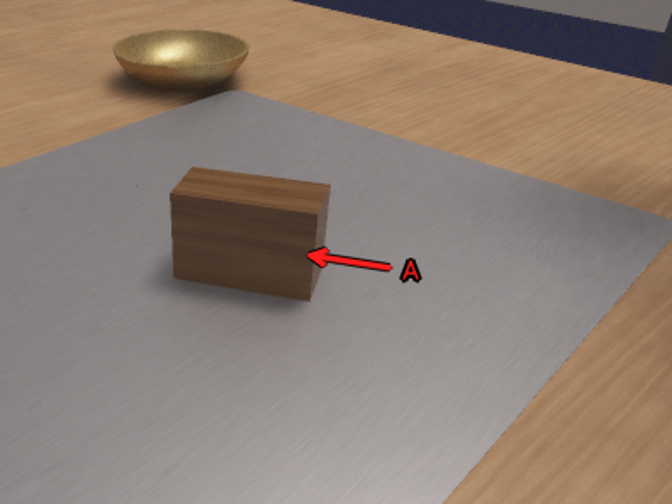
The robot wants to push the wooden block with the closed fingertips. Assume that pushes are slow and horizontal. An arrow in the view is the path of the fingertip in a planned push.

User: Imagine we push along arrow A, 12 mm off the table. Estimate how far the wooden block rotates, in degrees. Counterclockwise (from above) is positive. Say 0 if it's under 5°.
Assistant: 0
